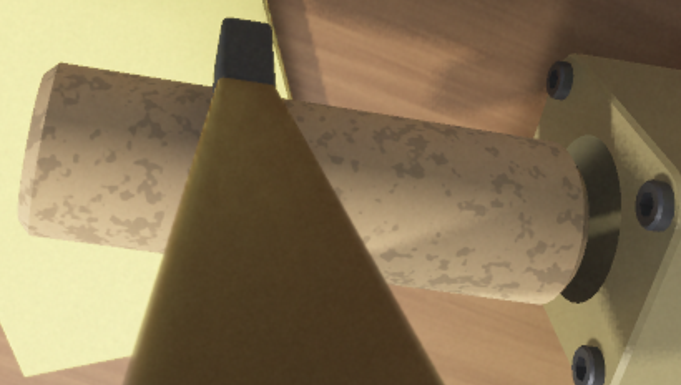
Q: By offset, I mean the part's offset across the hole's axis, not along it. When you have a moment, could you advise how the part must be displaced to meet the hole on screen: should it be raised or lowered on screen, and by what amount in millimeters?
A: Raised, 1 mm
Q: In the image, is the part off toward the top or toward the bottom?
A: Bottom
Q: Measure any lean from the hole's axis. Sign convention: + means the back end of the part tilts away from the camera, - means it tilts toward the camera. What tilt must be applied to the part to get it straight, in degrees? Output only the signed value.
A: +4.1
